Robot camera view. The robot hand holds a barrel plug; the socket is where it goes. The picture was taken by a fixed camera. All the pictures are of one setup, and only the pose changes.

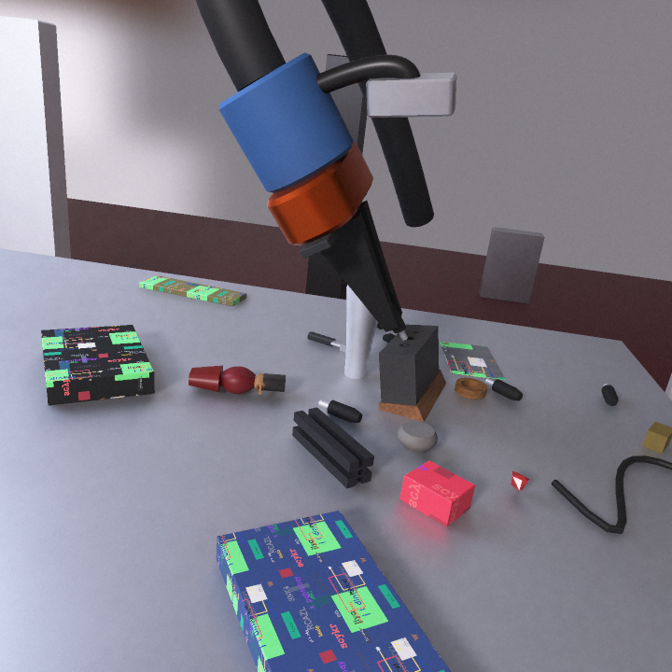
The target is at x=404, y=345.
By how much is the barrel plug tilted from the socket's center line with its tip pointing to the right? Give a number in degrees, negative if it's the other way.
23
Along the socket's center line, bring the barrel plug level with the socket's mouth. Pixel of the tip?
x=405, y=343
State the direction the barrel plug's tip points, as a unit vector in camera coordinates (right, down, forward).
[0.47, 0.79, 0.40]

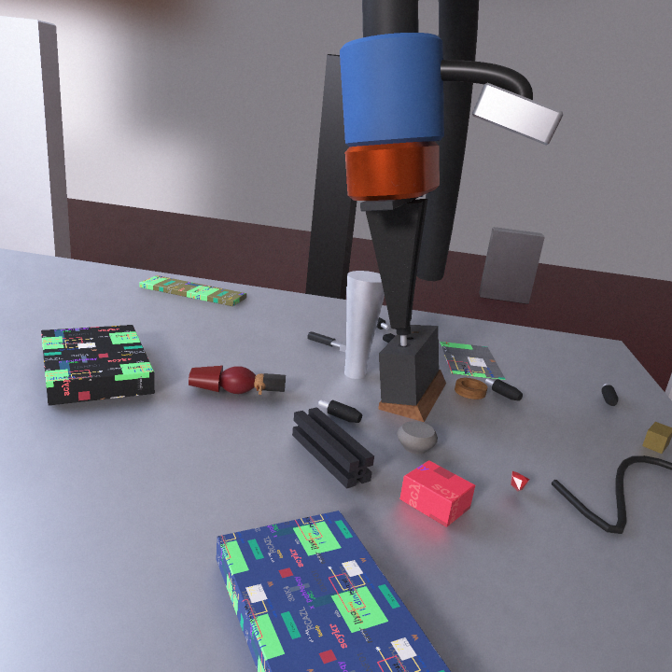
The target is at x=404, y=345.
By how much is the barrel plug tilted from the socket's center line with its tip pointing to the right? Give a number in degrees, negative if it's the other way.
0
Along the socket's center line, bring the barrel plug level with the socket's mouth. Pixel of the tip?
x=404, y=345
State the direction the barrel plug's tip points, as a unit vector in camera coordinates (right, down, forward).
[0.07, 0.95, 0.31]

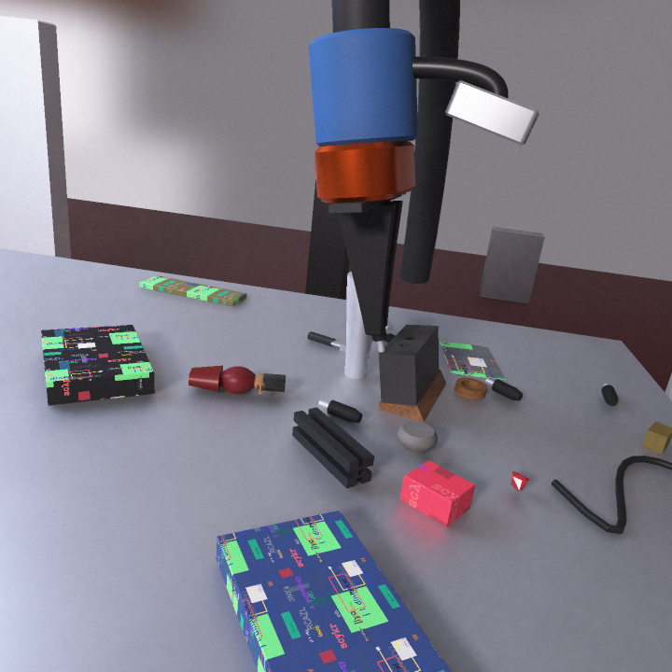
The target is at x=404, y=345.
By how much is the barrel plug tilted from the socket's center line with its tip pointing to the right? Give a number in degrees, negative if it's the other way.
7
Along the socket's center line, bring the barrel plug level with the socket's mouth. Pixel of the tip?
x=382, y=353
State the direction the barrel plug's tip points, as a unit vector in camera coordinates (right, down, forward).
[0.19, 0.94, 0.26]
